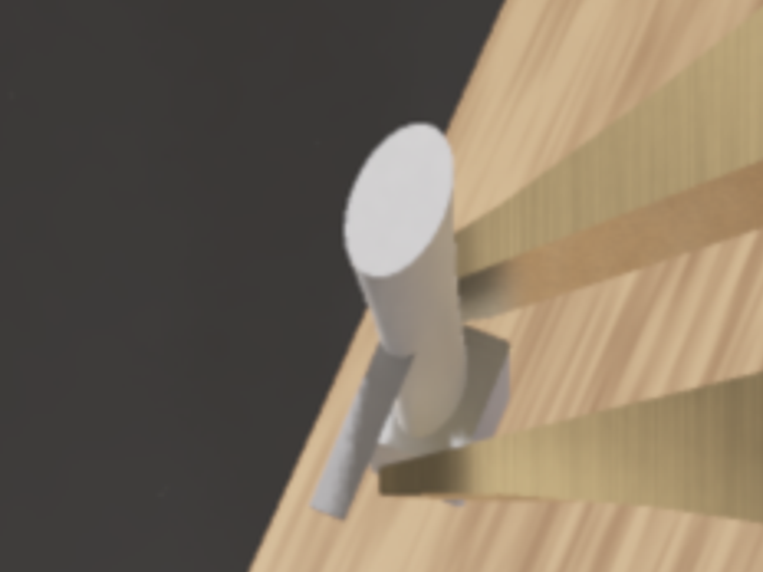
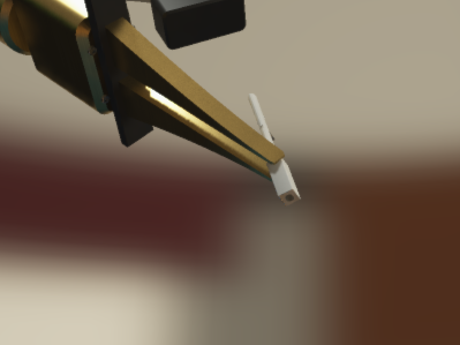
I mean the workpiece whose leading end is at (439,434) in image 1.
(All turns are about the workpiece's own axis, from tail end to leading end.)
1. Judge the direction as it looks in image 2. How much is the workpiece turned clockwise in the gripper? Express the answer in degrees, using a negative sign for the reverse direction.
-22.9

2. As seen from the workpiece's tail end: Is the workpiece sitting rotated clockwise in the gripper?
Yes

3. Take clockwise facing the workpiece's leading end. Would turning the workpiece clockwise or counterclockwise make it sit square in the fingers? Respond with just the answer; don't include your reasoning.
Clockwise

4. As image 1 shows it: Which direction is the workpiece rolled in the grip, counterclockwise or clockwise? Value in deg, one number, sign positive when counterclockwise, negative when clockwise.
-22.9
